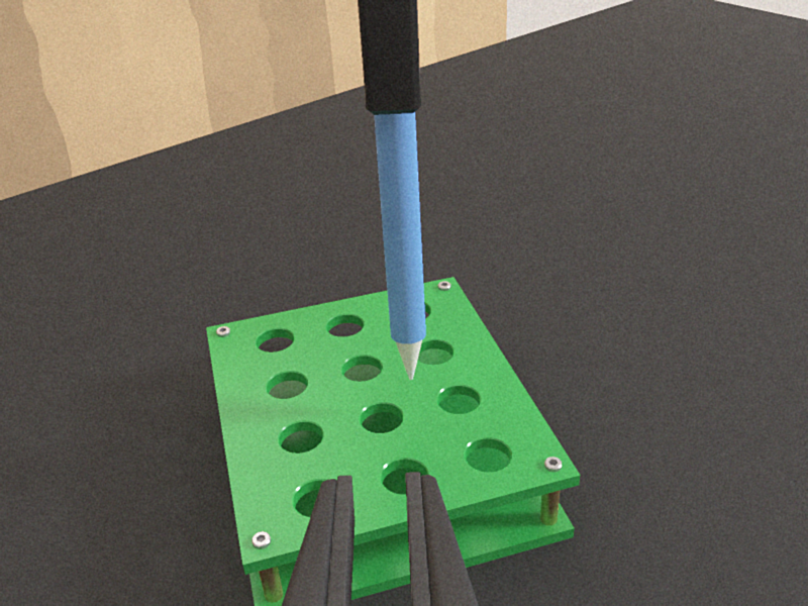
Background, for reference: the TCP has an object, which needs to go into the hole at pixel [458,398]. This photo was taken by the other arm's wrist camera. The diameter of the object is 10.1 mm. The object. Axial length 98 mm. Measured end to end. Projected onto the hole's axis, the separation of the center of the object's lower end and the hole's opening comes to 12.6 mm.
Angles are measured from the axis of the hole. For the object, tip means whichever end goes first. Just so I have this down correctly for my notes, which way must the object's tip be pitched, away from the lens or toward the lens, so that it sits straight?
Away
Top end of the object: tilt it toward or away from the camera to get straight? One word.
toward
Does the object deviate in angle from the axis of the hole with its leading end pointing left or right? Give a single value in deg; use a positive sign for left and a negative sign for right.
0
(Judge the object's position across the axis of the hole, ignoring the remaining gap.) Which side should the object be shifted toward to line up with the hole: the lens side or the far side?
the far side
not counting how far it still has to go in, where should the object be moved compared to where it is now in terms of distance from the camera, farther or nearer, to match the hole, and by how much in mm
farther, 4.6 mm
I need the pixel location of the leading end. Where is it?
[411, 378]
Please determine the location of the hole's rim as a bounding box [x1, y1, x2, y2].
[437, 385, 479, 413]
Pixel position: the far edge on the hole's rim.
[457, 385]
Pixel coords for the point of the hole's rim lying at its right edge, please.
[479, 398]
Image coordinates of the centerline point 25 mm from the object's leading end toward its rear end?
[406, 305]
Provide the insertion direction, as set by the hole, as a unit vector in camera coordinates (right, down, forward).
[0.05, 0.82, 0.58]
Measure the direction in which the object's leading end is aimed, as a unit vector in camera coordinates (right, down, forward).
[0.06, 0.86, 0.50]
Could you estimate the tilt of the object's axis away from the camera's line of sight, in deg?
55
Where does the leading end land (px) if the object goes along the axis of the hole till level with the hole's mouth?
[412, 410]
